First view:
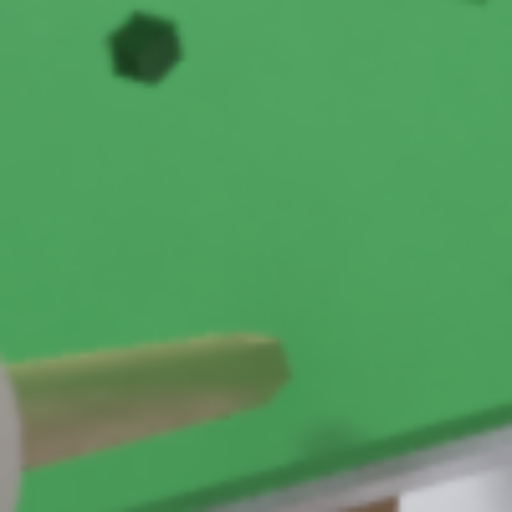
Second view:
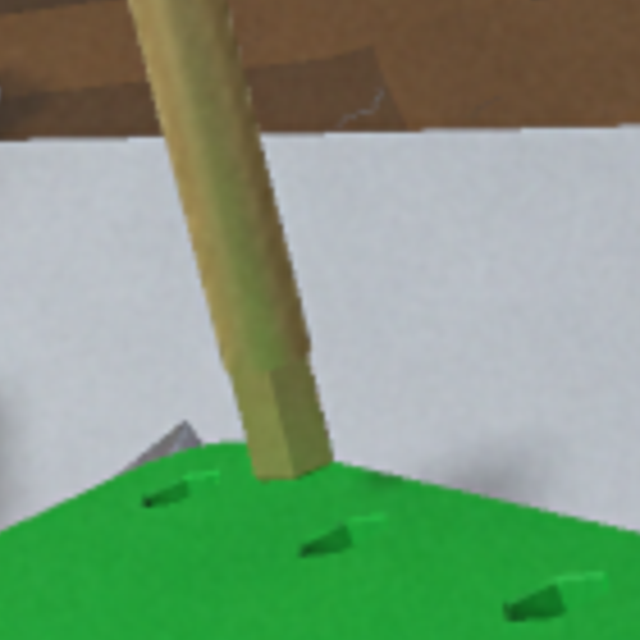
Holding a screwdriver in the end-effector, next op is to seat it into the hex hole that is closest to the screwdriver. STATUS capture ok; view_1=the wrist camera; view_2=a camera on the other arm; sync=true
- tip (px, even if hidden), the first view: (256, 368)
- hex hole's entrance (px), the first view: (219, 382)
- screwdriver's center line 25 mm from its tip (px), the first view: (165, 387)
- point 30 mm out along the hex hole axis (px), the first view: (125, 373)
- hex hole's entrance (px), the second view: (342, 535)
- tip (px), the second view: (295, 467)
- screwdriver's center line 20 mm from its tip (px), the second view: (239, 246)
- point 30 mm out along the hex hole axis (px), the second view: (220, 204)
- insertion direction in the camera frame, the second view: [0.35, 0.91, 0.21]
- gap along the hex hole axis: 6 mm
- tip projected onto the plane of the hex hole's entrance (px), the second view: (317, 526)
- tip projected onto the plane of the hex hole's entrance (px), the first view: (269, 370)
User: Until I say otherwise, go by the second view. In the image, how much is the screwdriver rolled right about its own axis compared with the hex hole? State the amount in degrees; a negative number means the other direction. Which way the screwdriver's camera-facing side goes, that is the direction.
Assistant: 4
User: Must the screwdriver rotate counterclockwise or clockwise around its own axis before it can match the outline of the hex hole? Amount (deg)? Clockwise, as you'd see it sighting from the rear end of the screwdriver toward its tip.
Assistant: 4° clockwise
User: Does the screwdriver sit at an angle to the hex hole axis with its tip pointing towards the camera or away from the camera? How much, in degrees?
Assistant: 3° away
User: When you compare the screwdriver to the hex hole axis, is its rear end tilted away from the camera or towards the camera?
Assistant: towards
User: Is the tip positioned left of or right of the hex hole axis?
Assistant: left
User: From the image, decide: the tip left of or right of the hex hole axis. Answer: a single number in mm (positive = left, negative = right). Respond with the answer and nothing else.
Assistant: 2
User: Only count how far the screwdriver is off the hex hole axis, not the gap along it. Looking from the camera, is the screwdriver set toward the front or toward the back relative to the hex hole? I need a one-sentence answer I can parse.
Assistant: It is set toward the back.
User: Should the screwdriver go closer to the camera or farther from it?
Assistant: Closer
